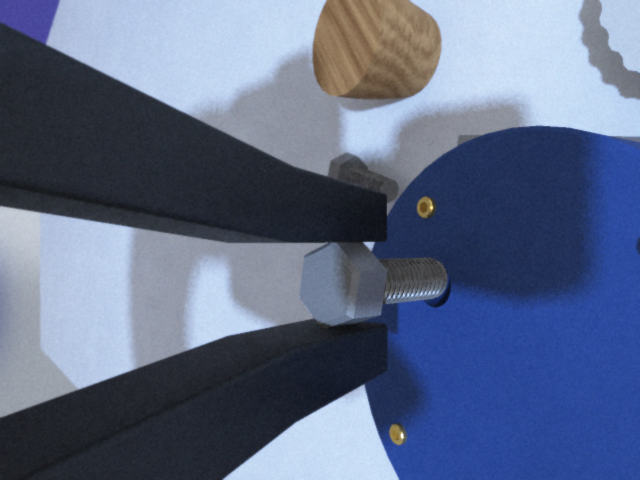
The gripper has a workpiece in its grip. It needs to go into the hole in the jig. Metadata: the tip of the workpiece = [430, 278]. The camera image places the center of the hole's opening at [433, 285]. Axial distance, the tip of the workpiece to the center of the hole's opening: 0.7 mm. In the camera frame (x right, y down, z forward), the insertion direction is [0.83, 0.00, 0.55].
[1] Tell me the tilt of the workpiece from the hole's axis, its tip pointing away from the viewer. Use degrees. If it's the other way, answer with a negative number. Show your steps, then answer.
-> Tip at [430, 278]
20 mm back along its center line: [360, 282]
If it were straight, that would be at [347, 282]
The difference has a component of 11.9 px toward the viewer
At about 3.6 px/mm, that's 11.9 / 3.6 = 3.3 mm
Its rear end leans asin(3.3 / 20) = 9° that way, so its tip points away from the viewer
So: +9
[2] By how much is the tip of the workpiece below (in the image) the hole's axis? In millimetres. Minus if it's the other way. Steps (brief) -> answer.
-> Tip at [430, 278], hole at [433, 285]
Gap along the axis ≈ 0.7 mm
Pushed straight in, it lands at [433, 277]
Its miss has a component of 7.0 px toward the top of the picture
Scale that way ≈ 5.21 px/mm
Offset = 7.0 / 5.21 = 1.3 mm
So: -1.3
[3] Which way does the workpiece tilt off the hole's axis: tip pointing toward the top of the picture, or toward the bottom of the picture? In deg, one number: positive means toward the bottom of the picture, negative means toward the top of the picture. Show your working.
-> Tip at [430, 278]
20 mm back along its center line: [360, 282]
If it were straight, that would be at [347, 282]
The difference has a component of 1.0 px toward the bottom of the picture
At about 5.96 px/mm, that's 1.0 / 5.96 = 0.2 mm
Its rear end leans asin(0.2 / 20) = 1° that way, so its tip points toward the top of the picture
So: -1
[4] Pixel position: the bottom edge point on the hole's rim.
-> [435, 307]
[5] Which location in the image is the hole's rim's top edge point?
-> [432, 262]
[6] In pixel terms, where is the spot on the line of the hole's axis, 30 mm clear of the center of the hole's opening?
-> [301, 294]
